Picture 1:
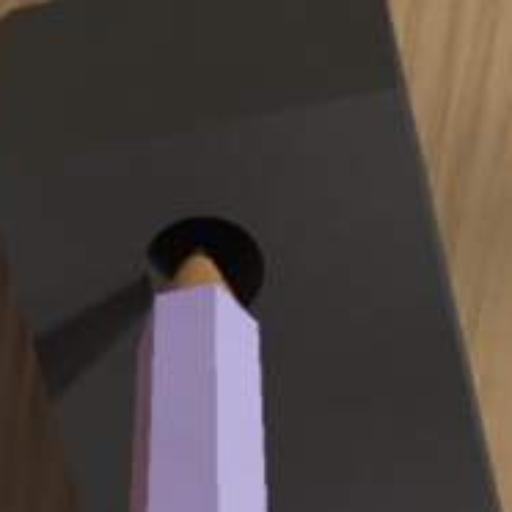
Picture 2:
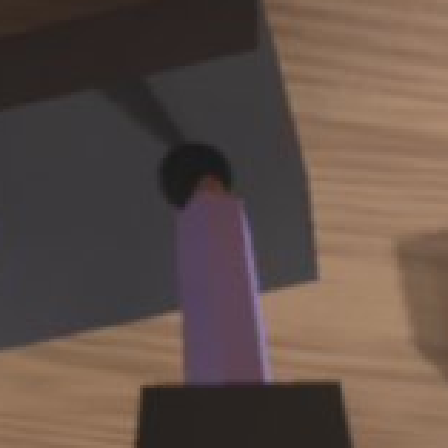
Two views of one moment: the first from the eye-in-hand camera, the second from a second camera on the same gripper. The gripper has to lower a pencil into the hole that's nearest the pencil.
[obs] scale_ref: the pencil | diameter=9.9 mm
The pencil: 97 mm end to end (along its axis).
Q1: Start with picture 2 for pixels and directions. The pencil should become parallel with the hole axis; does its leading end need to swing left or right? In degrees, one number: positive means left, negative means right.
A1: -3
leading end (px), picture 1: [198, 252]
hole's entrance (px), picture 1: [203, 270]
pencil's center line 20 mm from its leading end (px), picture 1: [197, 358]
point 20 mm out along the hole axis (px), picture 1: [204, 391]
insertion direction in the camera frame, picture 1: [0.00, -0.38, 0.92]
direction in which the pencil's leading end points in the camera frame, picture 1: [0.00, -0.33, 0.94]
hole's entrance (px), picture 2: [194, 177]
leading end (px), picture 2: [207, 174]
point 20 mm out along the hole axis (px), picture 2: [190, 241]
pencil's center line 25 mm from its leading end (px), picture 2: [215, 255]
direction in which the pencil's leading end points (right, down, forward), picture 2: [-0.04, -0.35, 0.94]
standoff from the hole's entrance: 0.2 mm
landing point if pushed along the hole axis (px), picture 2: [208, 174]
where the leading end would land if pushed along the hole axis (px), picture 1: [198, 251]
